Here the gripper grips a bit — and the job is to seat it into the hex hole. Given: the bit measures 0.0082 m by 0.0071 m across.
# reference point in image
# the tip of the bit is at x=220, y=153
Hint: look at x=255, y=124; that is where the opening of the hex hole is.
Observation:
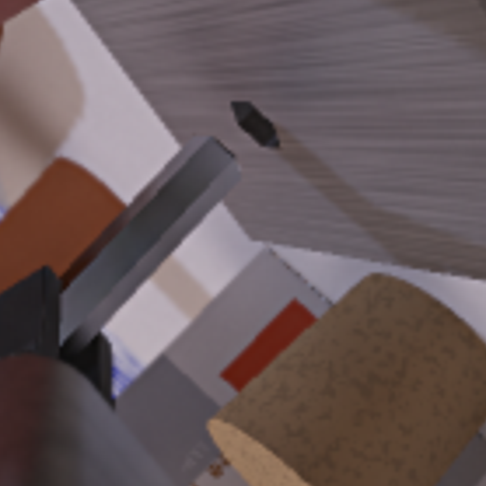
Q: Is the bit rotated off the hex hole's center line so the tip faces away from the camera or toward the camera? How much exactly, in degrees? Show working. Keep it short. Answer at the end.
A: If it were straight, the bit would be seen about 69° from end-on
It's seen about 70° from end-on
Its back end leans 70 - 69 = 1° away from the camera, so its tip points toward the camera
Answer: Toward, 1°
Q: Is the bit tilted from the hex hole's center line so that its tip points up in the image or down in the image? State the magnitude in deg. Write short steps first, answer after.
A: Tip at x=220, y=153
20 mm back along its center line: x=114, y=266
If it were straight, that would be at x=110, y=261
The difference has a component of 6.6 px down in the image
At about 8.1 px/mm, that's 6.6 / 8.1 = 0.8 mm
Its back end leans asin(0.8 / 20) = 2° that way, so its tip points up in the image
Answer: Up, 2°
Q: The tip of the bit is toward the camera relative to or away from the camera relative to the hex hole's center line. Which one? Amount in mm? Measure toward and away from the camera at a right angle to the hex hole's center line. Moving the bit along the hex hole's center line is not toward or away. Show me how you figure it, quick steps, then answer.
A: Tip at x=220, y=153, hex hole at x=255, y=124
Gap along the axis ≈ 6.6 mm
Pushed straight in, it lands at x=255, y=119
Its miss has a component of 3.5 px toward the camera
Scale that way ≈ 3.13 px/mm
Offset = 3.5 / 3.13 = 1.1 mm
Answer: Toward, 1.1 mm
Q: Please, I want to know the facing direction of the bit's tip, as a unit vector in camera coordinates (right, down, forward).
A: [0.67, -0.72, 0.17]
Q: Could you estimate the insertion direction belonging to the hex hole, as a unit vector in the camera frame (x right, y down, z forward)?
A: [0.70, -0.69, 0.19]
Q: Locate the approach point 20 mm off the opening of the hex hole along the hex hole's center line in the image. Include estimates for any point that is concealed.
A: x=148, y=229
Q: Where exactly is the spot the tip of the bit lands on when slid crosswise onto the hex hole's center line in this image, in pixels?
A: x=220, y=158
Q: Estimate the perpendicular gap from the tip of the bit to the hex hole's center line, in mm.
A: 1.2 mm
